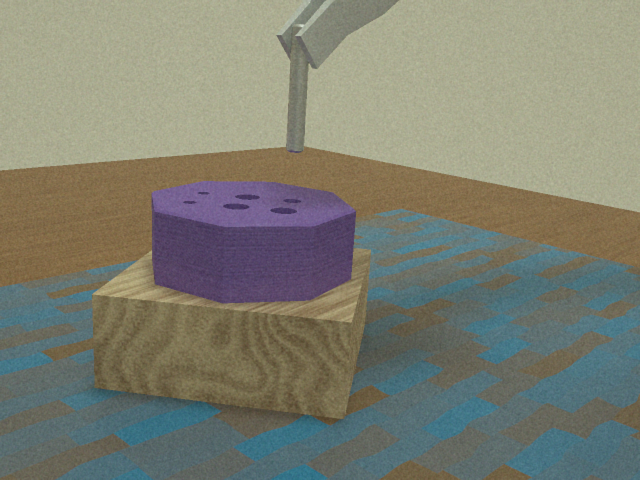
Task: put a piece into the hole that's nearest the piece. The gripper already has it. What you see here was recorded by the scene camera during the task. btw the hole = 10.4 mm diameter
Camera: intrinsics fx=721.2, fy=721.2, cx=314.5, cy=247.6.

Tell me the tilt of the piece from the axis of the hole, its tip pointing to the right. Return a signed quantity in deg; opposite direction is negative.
-0.2

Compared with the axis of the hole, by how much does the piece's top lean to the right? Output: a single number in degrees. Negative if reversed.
0.2

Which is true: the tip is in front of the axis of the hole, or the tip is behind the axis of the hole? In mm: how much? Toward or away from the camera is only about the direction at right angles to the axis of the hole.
Can't tell exactly from this view: probably between 3 mm in front and 8 mm behind. A closer look or another angle would help.
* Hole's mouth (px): (292, 200)
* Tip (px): (294, 151)
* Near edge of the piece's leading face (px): (294, 152)
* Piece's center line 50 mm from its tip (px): (299, 60)
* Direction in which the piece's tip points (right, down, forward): [-0.06, 0.96, 0.27]
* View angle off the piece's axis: 81.9°
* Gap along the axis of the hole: 28 mm
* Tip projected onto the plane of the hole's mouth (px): (292, 201)
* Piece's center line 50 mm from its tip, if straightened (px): (299, 60)
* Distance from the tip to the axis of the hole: 0 mm
